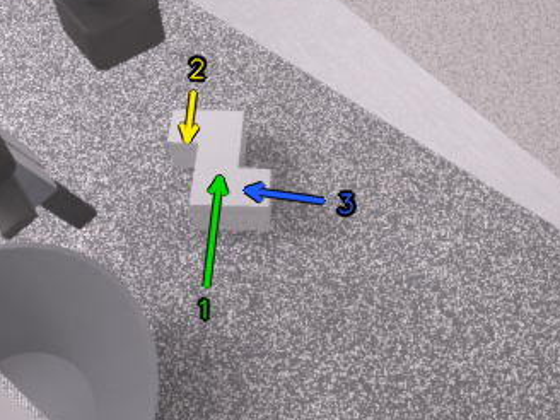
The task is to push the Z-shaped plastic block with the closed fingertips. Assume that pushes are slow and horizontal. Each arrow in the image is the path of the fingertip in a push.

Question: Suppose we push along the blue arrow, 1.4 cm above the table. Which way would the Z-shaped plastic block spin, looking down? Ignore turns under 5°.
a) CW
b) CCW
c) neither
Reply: a
